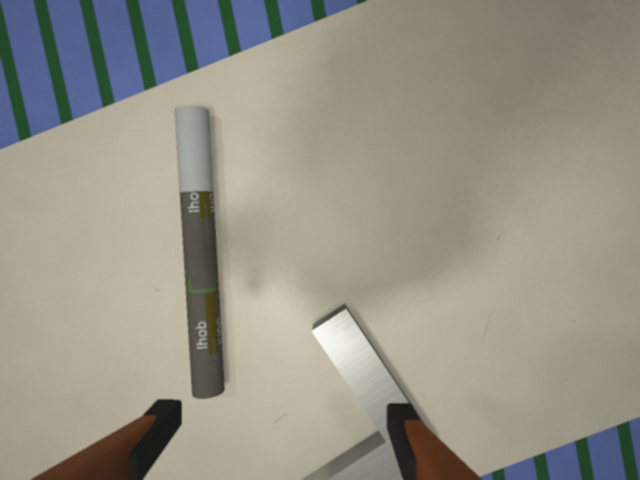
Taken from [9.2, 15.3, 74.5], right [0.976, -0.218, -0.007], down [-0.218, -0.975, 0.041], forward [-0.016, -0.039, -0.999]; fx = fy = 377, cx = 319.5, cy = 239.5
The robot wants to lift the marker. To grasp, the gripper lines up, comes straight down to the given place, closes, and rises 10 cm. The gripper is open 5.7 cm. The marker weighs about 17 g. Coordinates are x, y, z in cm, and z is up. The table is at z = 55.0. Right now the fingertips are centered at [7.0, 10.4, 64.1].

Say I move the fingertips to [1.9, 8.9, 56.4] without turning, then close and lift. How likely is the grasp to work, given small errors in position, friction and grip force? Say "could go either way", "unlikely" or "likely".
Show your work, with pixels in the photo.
Open fingertips: [146, 384] and [263, 386]
Their height above the table: 1.4 cm
Way in: clear.
The fingers overlap it by 0.2 cm from their tips.
They meet a corner or a slope.
That's too steep for friction to hold.
Answer: unlikely
